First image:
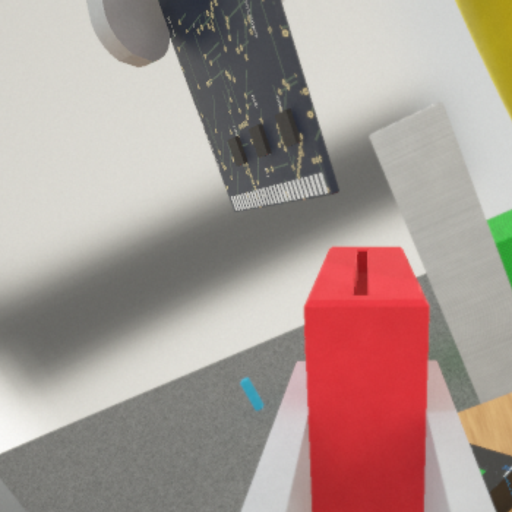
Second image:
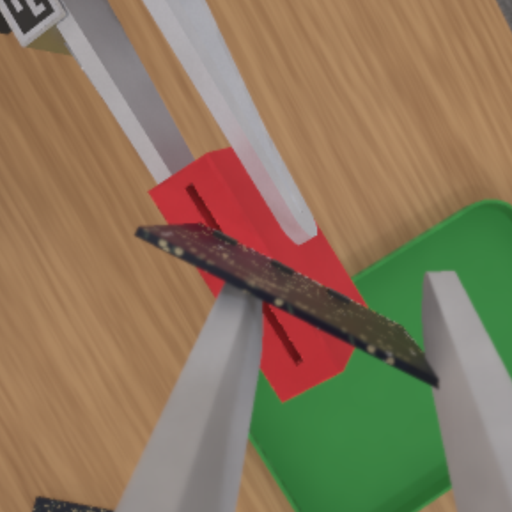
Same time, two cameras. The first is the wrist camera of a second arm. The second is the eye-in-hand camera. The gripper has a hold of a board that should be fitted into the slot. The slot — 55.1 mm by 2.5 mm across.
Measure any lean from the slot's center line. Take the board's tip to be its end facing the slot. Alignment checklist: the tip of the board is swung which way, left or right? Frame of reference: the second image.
left
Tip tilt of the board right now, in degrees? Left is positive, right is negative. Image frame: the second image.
+13°
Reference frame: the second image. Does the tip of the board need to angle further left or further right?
Further right
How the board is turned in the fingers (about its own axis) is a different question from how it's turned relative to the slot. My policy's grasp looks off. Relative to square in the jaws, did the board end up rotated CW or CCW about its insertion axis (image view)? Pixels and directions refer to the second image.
CW
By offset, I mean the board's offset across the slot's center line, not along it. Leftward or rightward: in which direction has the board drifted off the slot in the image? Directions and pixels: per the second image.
Rightward
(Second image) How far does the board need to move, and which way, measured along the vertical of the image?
3.9 mm toward the bottom
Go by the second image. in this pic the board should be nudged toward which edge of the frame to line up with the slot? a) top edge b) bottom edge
b
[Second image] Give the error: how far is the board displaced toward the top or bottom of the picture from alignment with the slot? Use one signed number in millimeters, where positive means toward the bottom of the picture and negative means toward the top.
-3.9 mm
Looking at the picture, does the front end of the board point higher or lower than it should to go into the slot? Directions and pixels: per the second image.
lower
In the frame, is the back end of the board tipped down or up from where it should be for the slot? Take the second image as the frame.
up
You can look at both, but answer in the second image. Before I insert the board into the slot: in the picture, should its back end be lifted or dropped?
Dropped
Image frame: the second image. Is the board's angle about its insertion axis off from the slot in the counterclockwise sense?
Yes.
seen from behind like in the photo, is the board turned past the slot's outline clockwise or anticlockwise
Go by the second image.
anticlockwise
